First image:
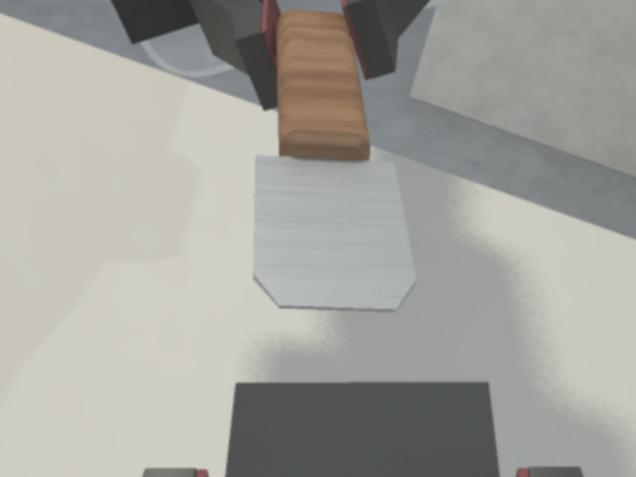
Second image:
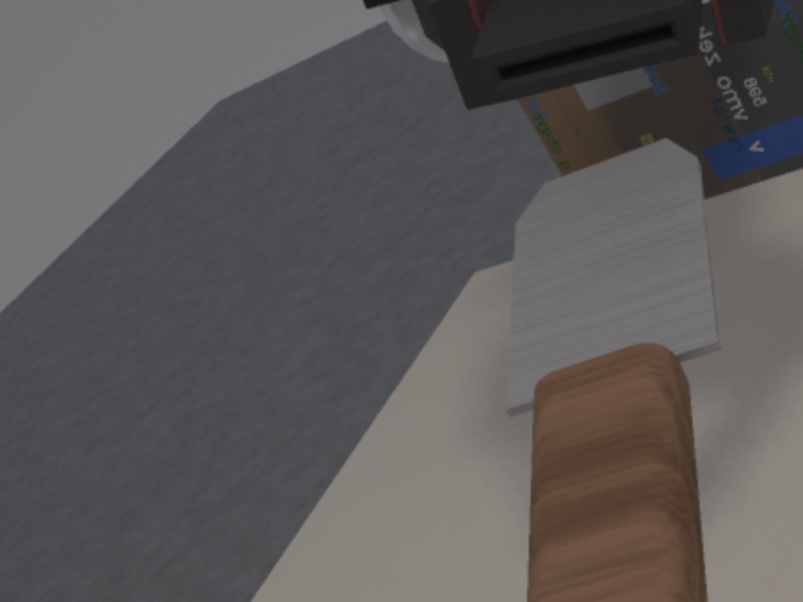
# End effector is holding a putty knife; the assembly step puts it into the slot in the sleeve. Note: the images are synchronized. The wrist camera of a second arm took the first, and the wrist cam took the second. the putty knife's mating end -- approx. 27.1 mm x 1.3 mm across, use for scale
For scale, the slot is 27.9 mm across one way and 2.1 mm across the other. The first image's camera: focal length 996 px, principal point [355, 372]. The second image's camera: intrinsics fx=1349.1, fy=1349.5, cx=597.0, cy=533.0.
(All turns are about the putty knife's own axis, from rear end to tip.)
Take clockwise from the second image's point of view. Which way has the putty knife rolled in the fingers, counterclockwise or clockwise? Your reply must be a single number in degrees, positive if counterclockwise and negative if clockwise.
22
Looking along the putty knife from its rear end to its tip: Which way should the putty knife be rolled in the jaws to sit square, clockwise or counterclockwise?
clockwise
